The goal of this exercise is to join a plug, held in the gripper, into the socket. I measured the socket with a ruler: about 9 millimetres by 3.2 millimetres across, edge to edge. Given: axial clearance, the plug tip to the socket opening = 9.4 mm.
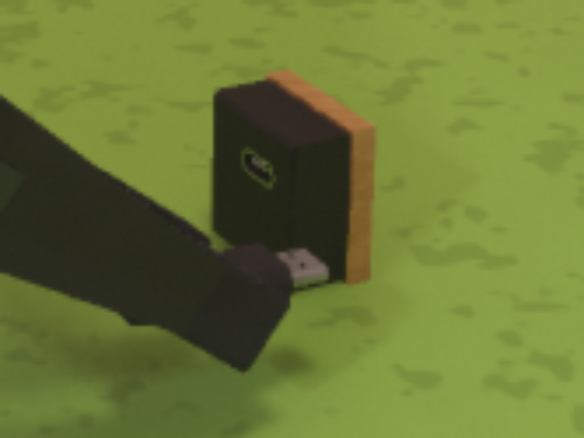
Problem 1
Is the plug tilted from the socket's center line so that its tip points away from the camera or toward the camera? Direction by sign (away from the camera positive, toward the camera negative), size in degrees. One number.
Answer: -0.5
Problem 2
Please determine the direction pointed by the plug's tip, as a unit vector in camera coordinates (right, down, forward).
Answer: [0.85, -0.09, 0.52]
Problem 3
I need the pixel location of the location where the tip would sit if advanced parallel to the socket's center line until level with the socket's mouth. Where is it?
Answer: (369, 251)
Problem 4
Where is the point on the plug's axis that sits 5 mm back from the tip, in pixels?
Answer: (286, 270)
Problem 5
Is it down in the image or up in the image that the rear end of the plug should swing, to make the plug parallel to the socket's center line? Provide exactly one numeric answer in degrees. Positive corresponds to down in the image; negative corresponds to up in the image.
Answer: +2.6
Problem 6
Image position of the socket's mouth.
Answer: (258, 168)
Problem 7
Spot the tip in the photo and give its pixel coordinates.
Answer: (315, 264)
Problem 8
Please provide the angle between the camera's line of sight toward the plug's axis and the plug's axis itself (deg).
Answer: 61.9
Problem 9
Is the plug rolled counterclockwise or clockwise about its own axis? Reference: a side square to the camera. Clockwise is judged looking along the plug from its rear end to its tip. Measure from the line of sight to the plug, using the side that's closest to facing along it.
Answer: Clockwise
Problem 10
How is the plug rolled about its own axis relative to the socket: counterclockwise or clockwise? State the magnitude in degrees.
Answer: Unclear from this view: somewhere between 16.0° clockwise and 13.0° counterclockwise. A closer look or another angle would help.
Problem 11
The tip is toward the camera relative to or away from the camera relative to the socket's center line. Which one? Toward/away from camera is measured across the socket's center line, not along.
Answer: Toward
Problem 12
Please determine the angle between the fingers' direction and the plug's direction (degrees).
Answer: 36.9
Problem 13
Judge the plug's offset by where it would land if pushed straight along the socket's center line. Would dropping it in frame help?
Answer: No
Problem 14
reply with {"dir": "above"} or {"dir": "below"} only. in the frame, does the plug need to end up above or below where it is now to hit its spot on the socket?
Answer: {"dir": "above"}
